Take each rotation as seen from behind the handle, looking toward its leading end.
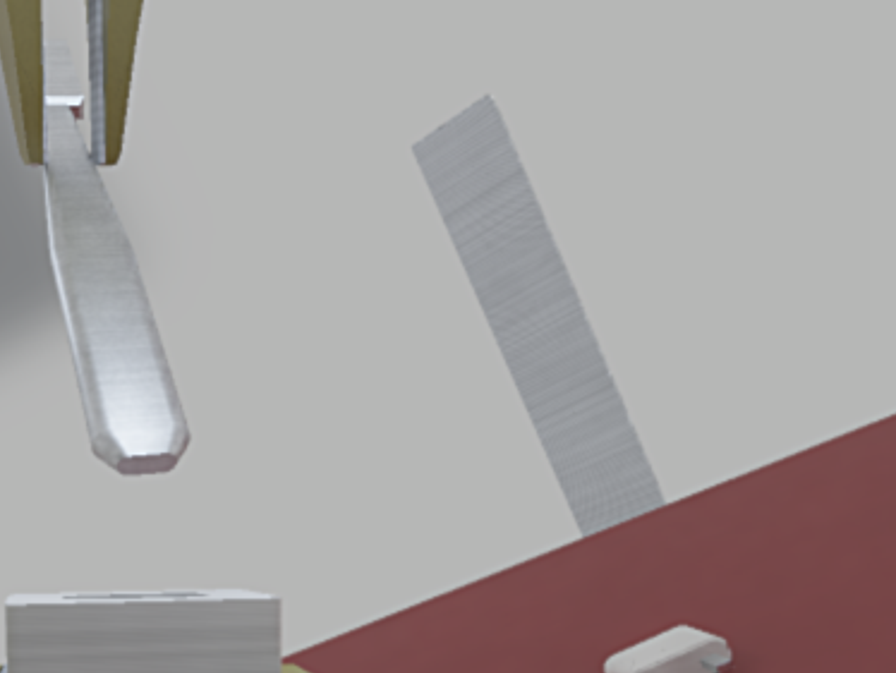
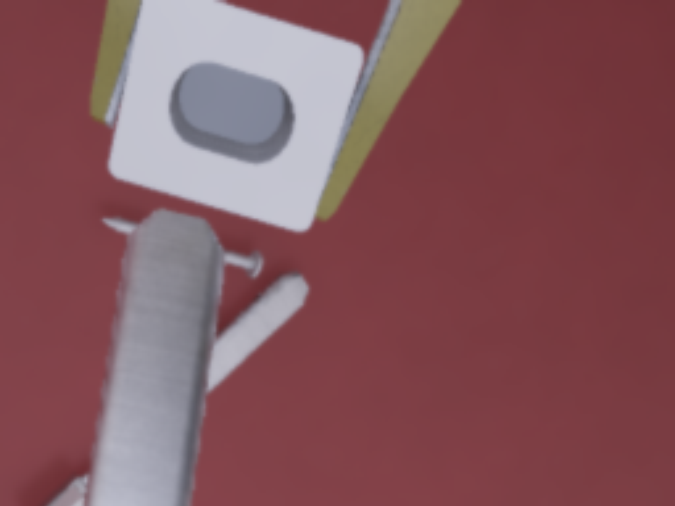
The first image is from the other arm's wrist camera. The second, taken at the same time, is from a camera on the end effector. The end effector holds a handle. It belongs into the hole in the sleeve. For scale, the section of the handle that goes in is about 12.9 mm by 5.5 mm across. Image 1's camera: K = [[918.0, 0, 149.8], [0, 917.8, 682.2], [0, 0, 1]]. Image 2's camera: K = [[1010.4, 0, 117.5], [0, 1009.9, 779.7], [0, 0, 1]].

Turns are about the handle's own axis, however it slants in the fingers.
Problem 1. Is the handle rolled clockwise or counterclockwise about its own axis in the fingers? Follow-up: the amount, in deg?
6° clockwise
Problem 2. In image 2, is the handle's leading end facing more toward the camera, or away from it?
away
